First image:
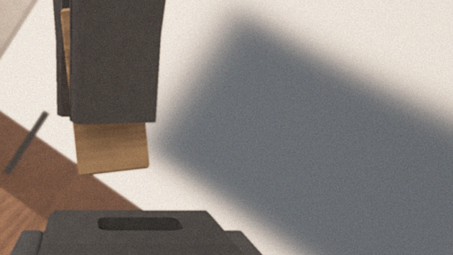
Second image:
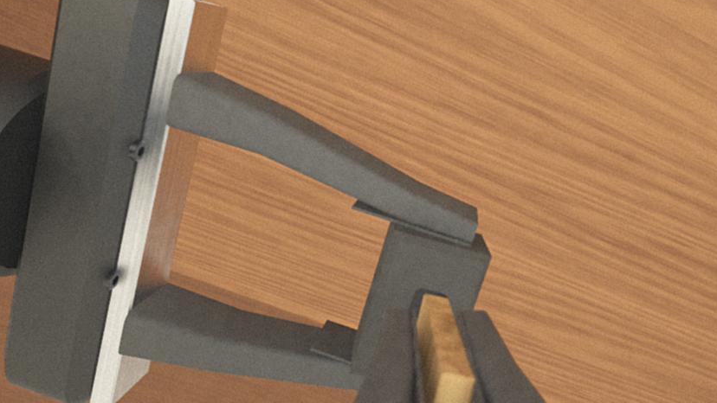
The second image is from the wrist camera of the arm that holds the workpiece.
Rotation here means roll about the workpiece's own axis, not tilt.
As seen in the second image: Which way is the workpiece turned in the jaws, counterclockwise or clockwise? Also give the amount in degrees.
clockwise, 12 degrees
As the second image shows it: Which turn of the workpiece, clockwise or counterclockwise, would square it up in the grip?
counterclockwise
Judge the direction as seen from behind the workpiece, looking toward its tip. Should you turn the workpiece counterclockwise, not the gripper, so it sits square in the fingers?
yes
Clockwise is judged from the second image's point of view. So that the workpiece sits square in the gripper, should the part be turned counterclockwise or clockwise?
counterclockwise
